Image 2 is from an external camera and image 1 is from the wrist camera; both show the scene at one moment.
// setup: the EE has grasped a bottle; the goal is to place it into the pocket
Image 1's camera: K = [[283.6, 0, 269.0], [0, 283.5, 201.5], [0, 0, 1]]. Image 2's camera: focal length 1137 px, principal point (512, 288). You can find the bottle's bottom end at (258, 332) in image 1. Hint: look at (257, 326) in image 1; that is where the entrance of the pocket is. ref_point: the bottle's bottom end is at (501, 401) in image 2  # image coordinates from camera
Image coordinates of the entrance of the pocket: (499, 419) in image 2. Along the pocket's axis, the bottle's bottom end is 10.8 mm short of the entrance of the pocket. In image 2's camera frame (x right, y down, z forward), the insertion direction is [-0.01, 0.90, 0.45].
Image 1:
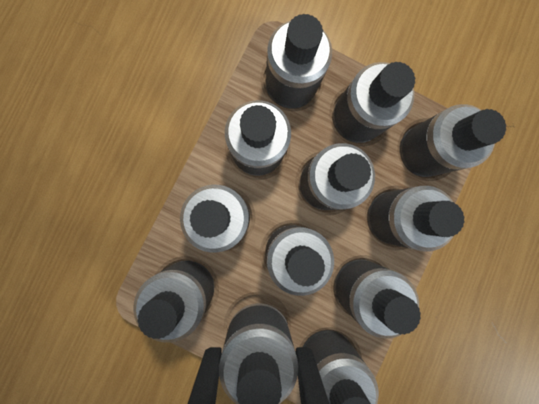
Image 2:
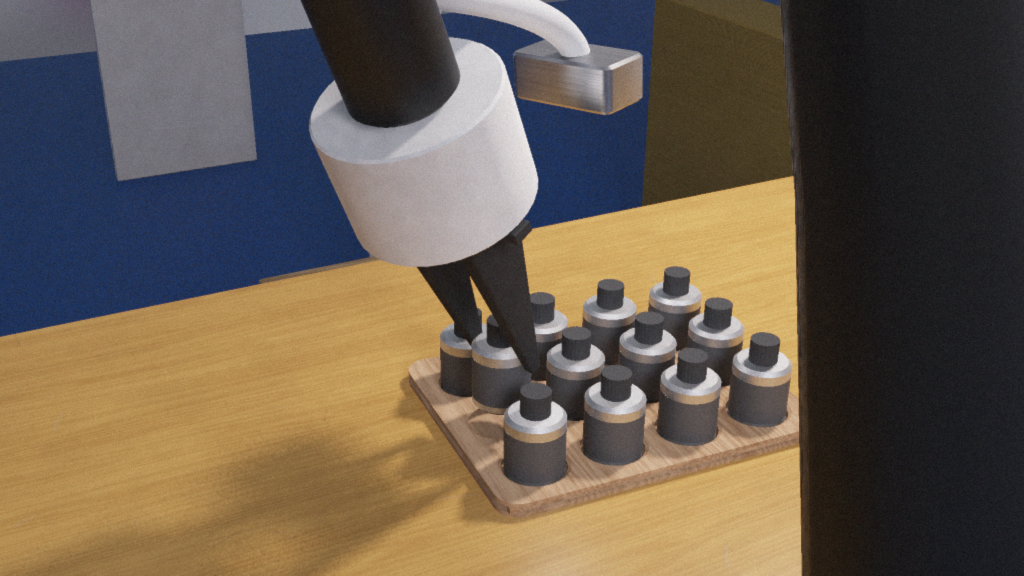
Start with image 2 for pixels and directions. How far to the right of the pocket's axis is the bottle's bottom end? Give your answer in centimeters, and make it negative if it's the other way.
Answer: 0.09
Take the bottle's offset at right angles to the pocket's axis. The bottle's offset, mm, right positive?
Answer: 0.9 mm
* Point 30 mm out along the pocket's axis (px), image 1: (257, 353)
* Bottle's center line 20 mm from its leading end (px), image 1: (258, 352)
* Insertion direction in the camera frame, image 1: [-0.04, 0.04, 1.00]
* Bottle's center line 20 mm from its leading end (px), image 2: (501, 367)
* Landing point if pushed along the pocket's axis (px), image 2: (501, 419)
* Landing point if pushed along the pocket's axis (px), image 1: (258, 324)
